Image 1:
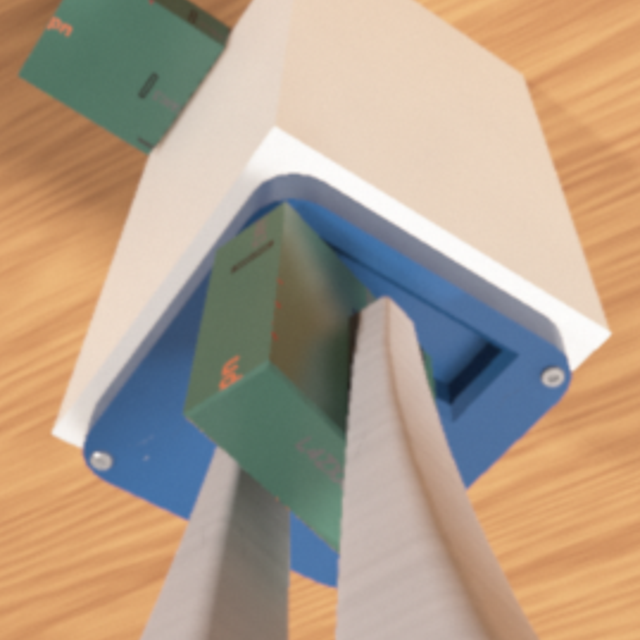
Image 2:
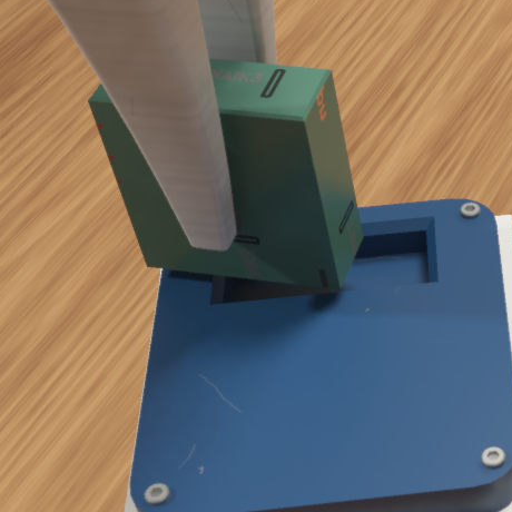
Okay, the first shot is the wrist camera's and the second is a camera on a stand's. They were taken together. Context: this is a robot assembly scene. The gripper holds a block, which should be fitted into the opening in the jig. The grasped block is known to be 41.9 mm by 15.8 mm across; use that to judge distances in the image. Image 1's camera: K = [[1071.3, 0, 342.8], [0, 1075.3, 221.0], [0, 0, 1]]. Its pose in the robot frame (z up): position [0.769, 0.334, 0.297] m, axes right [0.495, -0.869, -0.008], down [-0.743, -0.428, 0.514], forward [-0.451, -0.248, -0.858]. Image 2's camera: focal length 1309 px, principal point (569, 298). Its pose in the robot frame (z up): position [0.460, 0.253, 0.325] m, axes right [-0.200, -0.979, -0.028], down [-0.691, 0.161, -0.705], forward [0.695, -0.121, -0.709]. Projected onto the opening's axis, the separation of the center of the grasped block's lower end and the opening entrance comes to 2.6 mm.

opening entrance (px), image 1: (386, 333)
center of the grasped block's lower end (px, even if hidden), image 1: (327, 303)
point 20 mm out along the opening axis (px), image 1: (390, 404)
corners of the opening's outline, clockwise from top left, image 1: (316, 246), (504, 356), (451, 412), (265, 309)
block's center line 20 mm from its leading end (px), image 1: (324, 374)
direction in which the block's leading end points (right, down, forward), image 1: [0.01, -0.52, 0.86]
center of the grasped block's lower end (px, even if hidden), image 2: (256, 253)
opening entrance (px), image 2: (325, 259)
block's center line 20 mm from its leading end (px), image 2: (236, 180)
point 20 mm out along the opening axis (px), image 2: (309, 186)
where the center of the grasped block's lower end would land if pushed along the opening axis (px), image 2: (259, 263)
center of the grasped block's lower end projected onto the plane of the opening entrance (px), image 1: (327, 294)
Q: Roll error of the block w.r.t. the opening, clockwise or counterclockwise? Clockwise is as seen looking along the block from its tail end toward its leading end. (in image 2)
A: clockwise
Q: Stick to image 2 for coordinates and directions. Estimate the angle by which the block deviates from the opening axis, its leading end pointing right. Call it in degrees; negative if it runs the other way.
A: 0
